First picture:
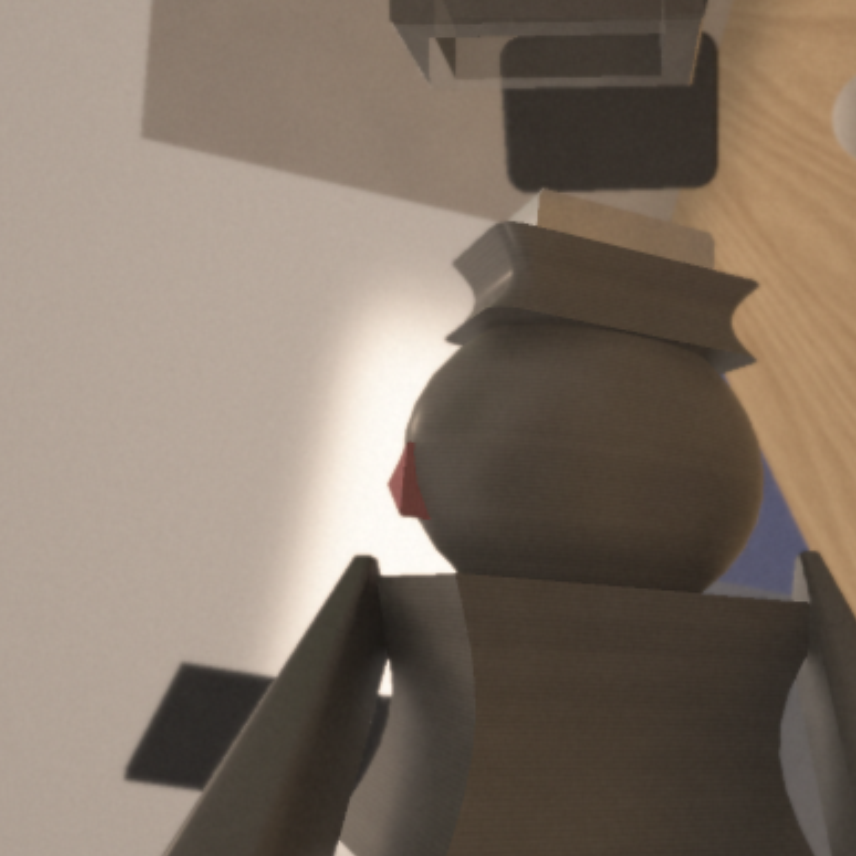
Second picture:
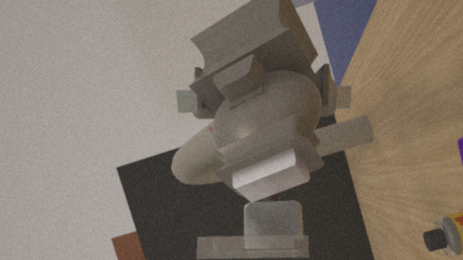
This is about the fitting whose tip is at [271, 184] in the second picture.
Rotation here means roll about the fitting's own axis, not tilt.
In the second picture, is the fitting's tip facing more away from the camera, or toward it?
Toward
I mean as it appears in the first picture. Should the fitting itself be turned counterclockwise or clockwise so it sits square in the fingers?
Counterclockwise
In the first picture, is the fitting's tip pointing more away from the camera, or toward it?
Away
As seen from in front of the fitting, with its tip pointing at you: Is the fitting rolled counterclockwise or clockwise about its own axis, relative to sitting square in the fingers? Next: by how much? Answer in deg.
Counterclockwise, 28.2°
